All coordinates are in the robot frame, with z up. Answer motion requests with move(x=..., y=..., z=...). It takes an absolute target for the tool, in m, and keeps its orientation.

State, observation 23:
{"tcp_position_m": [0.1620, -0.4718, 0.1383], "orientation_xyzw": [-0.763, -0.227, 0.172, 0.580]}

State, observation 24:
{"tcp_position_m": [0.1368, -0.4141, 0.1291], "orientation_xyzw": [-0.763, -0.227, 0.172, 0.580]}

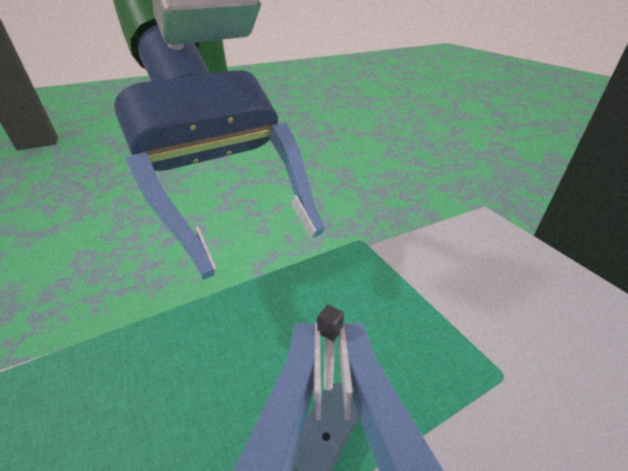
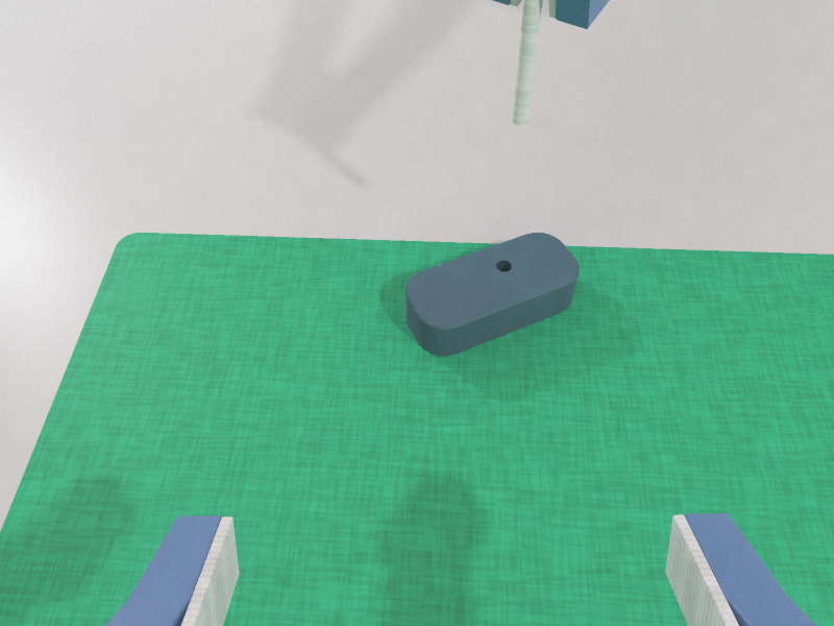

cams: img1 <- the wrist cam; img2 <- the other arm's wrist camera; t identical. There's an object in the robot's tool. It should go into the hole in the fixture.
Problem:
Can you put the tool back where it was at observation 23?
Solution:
move(x=0.1620, y=-0.4718, z=0.1383)
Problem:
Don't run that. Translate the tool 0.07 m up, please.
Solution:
move(x=0.1368, y=-0.4141, z=0.1991)
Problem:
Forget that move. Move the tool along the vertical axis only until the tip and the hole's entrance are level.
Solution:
move(x=0.1368, y=-0.4141, z=0.0665)
